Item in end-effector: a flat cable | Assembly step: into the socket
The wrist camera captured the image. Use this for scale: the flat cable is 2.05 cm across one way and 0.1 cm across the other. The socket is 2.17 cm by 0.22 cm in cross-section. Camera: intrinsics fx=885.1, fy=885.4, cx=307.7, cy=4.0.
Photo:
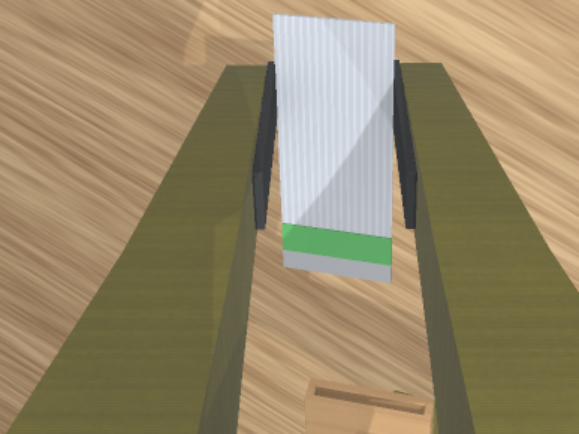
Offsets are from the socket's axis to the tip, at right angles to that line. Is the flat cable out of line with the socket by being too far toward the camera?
No

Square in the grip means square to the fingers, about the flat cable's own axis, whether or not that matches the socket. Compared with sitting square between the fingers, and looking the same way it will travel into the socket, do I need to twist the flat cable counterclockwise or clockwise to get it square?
counterclockwise

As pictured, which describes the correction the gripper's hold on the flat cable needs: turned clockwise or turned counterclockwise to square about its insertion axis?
It needs to be turned counterclockwise.

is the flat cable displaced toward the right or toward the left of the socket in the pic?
toward the left

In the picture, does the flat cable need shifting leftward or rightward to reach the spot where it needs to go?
It needs shifting rightward.

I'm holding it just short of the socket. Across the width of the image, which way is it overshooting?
To the left.
